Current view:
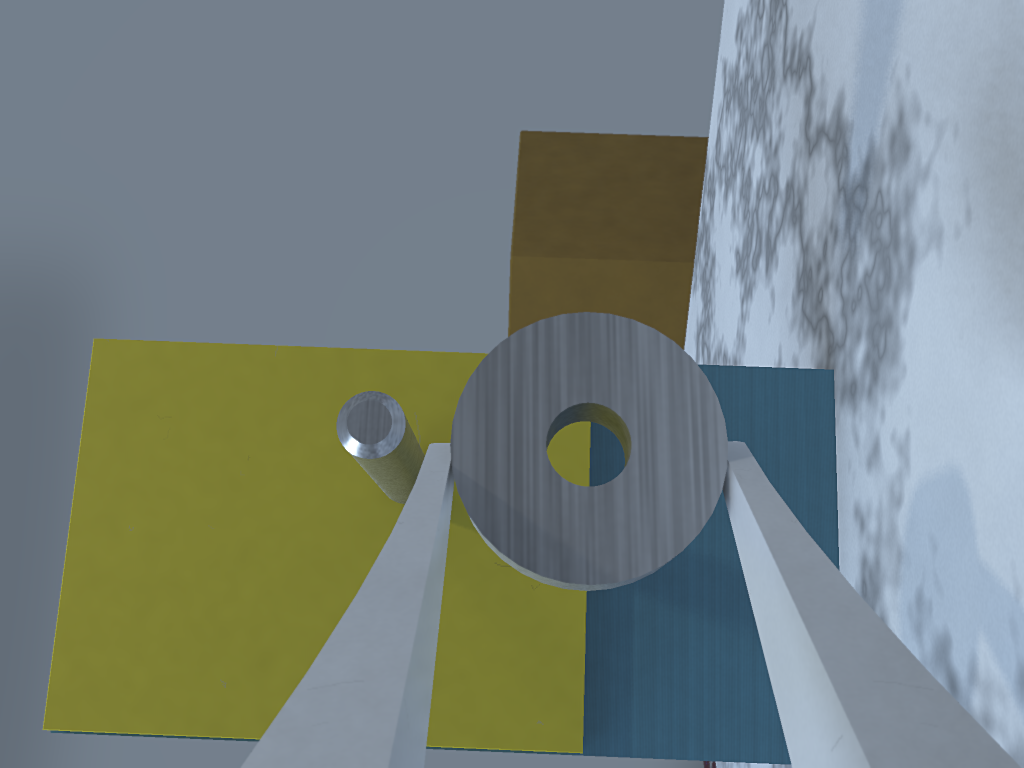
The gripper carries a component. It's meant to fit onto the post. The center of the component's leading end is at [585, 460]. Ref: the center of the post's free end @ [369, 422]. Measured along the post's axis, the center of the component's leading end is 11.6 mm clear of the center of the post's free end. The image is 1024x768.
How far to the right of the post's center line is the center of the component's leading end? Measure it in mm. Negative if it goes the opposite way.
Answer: 34.2
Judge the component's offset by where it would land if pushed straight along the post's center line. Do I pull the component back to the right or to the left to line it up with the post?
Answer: left
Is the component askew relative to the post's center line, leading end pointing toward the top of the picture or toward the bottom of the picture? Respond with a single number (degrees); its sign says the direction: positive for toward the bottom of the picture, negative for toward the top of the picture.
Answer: 1.2
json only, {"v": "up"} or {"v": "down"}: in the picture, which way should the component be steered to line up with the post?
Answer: {"v": "up"}
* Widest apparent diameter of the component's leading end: 258 px
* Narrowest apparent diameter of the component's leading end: 252 px
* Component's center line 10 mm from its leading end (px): [588, 447]
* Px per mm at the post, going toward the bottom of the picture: 6.1
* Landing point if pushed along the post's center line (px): [580, 471]
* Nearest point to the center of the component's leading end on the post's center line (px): [359, 407]
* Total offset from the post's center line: 35.1 mm
